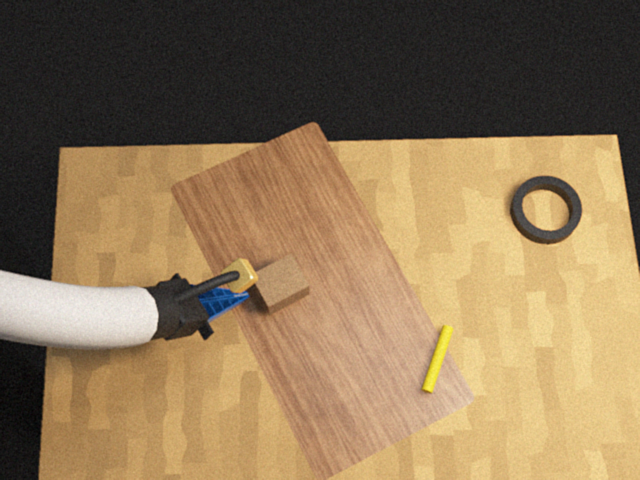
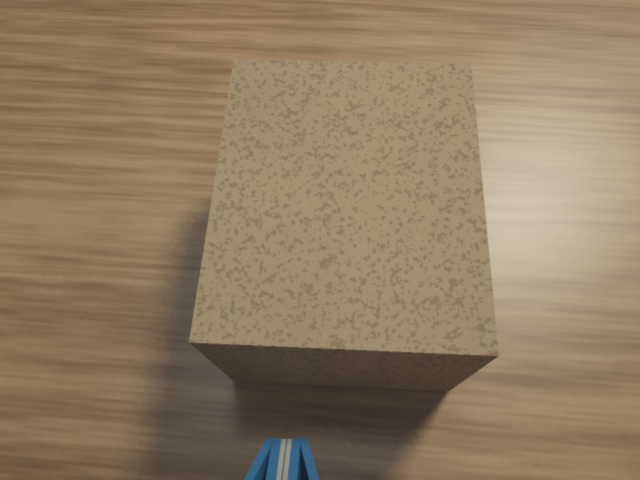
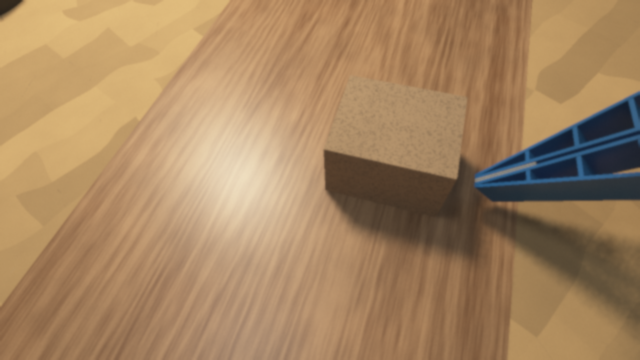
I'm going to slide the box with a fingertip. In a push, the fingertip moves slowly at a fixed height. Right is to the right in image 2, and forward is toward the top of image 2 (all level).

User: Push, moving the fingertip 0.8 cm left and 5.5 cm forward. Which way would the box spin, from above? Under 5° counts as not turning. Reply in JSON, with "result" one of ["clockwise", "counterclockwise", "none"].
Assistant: {"result": "clockwise"}

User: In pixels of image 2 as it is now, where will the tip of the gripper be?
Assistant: (261, 237)

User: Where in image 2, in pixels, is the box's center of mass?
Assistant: (345, 231)

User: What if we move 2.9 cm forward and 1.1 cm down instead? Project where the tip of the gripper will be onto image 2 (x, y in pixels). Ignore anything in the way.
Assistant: (294, 347)
